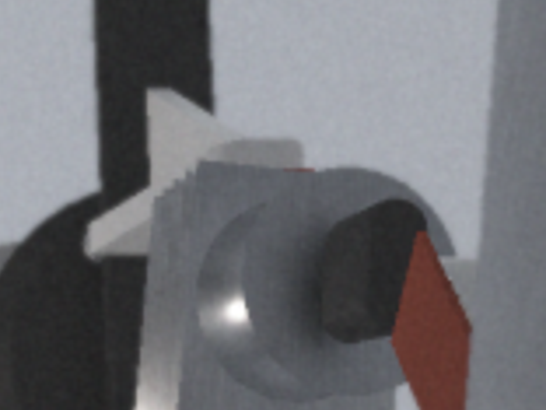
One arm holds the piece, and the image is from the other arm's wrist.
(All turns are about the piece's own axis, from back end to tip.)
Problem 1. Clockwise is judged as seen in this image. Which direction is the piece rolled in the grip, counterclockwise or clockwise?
Clockwise
